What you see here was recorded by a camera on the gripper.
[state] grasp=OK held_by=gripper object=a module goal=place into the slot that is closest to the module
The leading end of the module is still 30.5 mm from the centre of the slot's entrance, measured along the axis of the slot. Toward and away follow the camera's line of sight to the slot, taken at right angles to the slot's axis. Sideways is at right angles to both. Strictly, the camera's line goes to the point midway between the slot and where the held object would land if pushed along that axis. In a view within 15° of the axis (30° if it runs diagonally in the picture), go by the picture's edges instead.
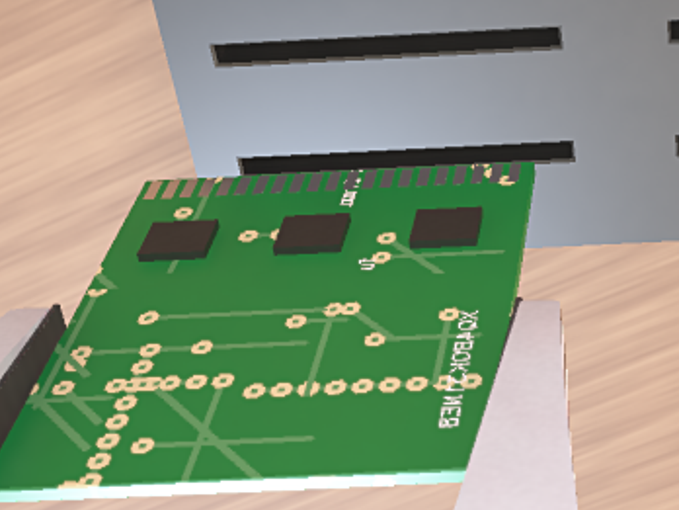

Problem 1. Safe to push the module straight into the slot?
Yes. It's lined up and straight, so slide it straight in.
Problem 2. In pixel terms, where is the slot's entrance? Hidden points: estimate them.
(386, 47)
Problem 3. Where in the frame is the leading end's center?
(341, 176)
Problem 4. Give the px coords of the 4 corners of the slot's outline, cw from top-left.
(212, 46), (558, 28), (560, 47), (217, 65)
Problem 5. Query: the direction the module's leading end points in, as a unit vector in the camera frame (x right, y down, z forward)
[0.00, -0.51, 0.86]
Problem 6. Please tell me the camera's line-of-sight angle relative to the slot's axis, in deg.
29.9°
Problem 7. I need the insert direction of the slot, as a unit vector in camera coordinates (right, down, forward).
[-0.01, -0.50, 0.86]
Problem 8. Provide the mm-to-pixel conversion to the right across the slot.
7.9
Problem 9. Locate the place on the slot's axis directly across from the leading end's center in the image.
(342, 176)
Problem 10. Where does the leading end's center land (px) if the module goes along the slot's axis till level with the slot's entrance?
(385, 47)
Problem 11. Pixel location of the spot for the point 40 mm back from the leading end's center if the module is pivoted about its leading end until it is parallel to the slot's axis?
(256, 421)
